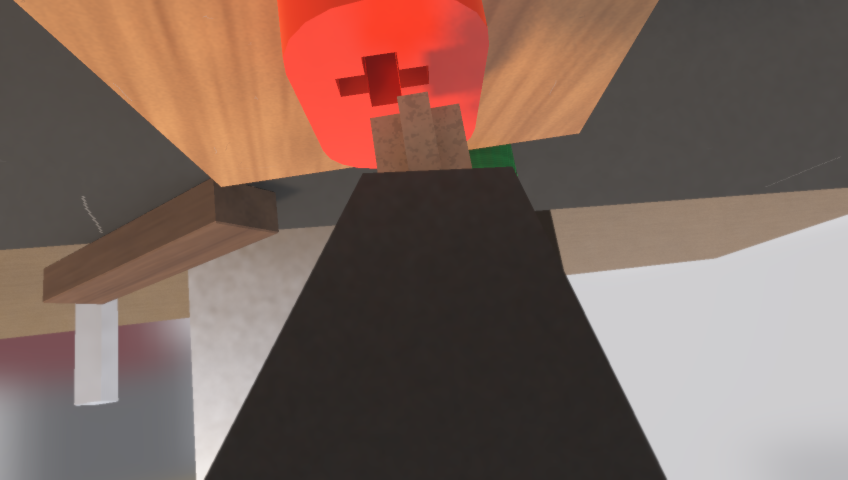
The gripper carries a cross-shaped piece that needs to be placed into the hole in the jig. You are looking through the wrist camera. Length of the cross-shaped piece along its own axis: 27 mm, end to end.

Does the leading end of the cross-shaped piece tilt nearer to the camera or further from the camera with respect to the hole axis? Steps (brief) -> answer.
Leading end at (415, 118)
10 mm back along its center line: (426, 182)
If it were straight, that would be at (426, 183)
The difference has a component of 1.0 px nearer to the camera
At about 2.6 px/mm, that's 1.0 / 2.6 = 0.4 mm
Its rear end leans asin(0.4 / 10) = 2° that way, so its leading end points further from the camera
Answer: Further

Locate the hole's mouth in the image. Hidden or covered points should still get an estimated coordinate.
(383, 81)

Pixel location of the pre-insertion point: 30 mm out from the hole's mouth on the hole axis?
(414, 284)

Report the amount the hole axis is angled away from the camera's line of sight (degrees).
58°

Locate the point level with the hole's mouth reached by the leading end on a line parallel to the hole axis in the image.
(408, 77)

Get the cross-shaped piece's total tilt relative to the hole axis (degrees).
2°

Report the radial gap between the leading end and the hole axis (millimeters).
3.7 mm
